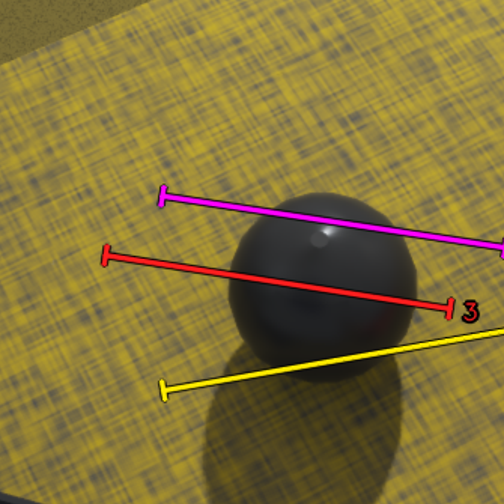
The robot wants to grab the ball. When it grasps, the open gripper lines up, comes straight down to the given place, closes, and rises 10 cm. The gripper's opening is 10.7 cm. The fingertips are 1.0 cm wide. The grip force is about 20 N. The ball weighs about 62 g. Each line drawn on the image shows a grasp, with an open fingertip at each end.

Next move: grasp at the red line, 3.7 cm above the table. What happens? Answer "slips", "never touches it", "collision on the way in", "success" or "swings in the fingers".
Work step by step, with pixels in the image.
Open fingertips: (105, 255) and (449, 308)
Way in: clear.
The fingers overlap it by 2.2 cm from their tips.
Width at the pads: 5.6 cm
Once gripped, the pads press on it about 10° from head-on.
Weight: about 62 g
Center of mass: (322, 287), 0.5 cm horizontally from the middle of where it's gripped
The pads can hold that.
Answer: success
